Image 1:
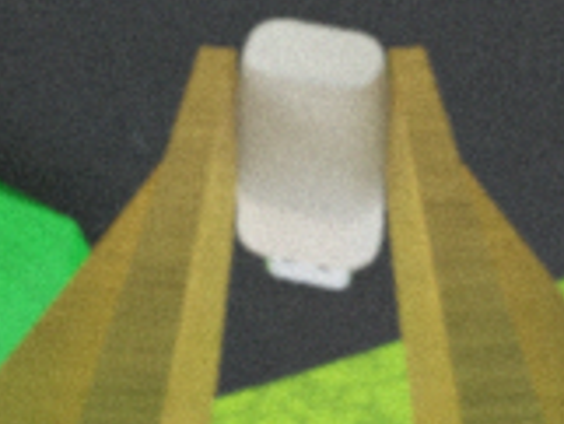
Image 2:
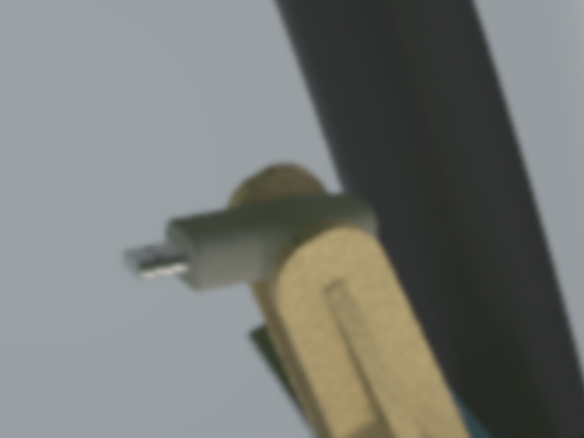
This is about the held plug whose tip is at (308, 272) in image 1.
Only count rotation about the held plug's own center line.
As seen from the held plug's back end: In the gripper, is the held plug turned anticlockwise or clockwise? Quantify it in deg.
14 deg clockwise

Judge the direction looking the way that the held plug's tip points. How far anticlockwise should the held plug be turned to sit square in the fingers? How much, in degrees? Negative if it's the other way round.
+14
